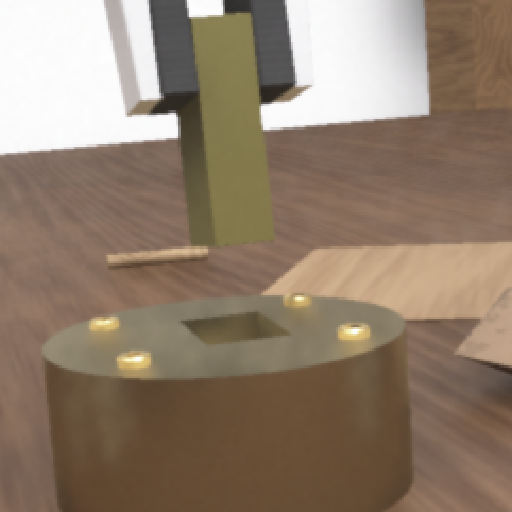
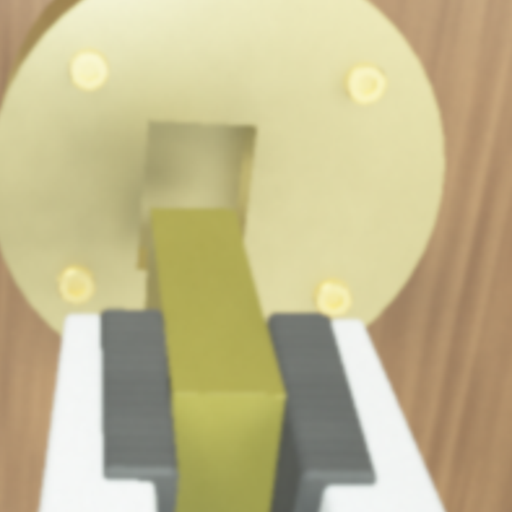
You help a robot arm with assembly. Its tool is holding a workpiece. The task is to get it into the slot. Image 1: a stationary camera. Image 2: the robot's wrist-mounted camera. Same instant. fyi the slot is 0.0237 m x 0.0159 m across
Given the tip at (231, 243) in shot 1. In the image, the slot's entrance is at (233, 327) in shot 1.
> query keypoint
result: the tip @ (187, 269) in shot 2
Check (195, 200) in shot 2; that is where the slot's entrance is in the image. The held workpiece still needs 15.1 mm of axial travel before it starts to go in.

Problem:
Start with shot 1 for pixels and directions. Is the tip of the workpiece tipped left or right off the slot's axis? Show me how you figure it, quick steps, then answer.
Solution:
Tip at (231, 243)
30 mm back along its center line: (214, 86)
If it were straight, that would be at (219, 85)
The difference has a component of 5.4 px left
At about 5.32 px/mm, that's 5.4 / 5.32 = 1.0 mm
Its tail end leans asin(1.0 / 30) = 2° that way, so its tip points right
Final answer: Right

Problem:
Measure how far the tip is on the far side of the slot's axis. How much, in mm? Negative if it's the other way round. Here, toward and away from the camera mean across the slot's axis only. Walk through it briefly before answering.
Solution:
Shot 1: tip at (231, 243), slot at (233, 327)
Shot 2: tip at (187, 269), slot at (195, 200)
Let g be the gap along the axis, d the offset away from shot 1's camera, and s the offset to the right in shot 1
s ≈ 0.8 mm
In shot 1 it looks 15.9 mm out along the axis: 0.98 g + 0.21 d = 15.9
In shot 2 it looks 8.9 mm out along the axis: 0.34 g + 0.78 d - 0.53 s = 8.9
Solving: g = 15.1 mm, d = 5.4 mm
Final answer: 5.4

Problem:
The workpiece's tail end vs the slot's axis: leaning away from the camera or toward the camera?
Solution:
Away

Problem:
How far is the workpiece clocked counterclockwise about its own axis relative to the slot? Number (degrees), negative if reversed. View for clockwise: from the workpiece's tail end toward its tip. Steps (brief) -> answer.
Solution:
Across its tip, its midline runs from (203, 247) to (260, 240)
Matched to the slot, that would run from (202, 247) to (260, 240)
So it's rolled about 2° counterclockwise
Final answer: 2

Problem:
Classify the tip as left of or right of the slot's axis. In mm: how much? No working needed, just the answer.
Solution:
Right, 0.8 mm

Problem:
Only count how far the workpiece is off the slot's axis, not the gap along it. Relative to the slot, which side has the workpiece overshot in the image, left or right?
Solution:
Right

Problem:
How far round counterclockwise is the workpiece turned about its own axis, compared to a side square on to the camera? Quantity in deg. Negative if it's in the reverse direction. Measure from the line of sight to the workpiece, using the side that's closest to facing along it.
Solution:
15

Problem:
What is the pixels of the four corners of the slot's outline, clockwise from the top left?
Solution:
(179, 321), (257, 311), (292, 334), (207, 345)

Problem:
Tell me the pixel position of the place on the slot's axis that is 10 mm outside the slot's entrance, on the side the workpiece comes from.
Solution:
(229, 275)

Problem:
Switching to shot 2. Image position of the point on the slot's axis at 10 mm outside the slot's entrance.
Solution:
(202, 223)

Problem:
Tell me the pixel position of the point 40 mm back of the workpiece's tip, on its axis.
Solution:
(219, 456)

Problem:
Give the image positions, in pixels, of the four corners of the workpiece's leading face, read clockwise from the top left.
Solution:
(150, 206), (234, 208), (223, 328), (143, 327)

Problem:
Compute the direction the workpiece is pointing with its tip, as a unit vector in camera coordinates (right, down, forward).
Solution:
[0.01, -0.48, 0.88]

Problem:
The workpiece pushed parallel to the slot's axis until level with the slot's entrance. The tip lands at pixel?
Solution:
(178, 230)

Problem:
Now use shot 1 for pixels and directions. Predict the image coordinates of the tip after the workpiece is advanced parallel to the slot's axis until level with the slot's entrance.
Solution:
(237, 321)
